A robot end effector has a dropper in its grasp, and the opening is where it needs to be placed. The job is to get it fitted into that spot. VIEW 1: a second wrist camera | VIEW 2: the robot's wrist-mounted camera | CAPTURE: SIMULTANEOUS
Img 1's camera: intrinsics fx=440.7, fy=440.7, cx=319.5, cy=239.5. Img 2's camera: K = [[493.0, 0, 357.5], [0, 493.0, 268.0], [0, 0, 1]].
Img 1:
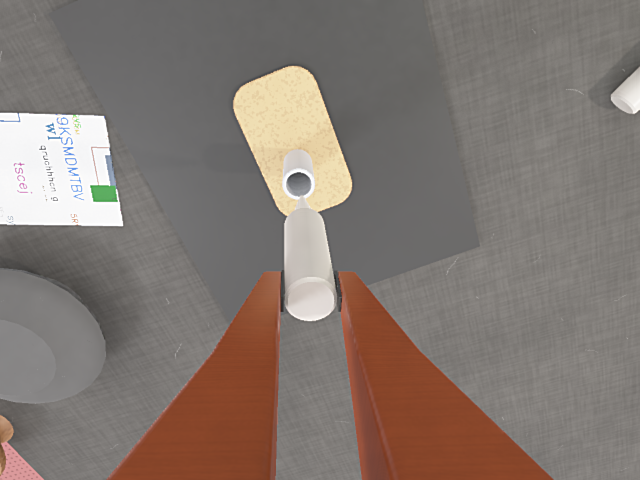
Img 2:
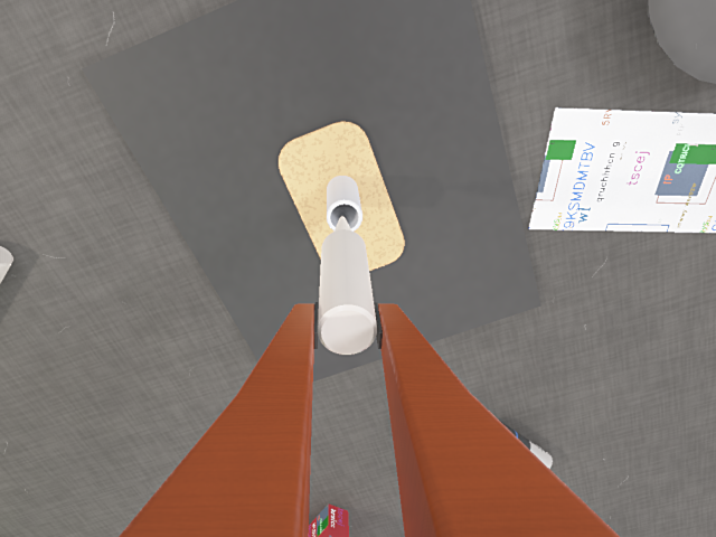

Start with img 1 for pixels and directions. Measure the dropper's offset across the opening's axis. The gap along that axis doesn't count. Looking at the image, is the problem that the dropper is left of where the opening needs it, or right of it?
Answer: It's right of it.
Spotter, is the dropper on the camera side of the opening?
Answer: No
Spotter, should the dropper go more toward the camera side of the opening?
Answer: Yes
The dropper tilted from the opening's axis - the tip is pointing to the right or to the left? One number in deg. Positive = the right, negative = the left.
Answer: -1
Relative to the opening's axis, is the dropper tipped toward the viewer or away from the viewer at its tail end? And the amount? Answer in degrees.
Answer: Away, 1°
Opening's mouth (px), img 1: [298, 184]
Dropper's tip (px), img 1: [301, 197]
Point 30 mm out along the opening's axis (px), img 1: [300, 209]
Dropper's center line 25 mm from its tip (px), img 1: [303, 221]
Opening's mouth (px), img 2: [344, 217]
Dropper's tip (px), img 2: [342, 219]
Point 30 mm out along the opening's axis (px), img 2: [347, 248]
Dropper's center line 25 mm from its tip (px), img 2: [343, 244]
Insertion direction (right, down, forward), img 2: [-0.06, -0.47, 0.88]
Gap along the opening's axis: 9.2 mm
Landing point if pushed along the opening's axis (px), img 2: [341, 210]
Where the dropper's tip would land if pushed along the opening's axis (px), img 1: [301, 190]
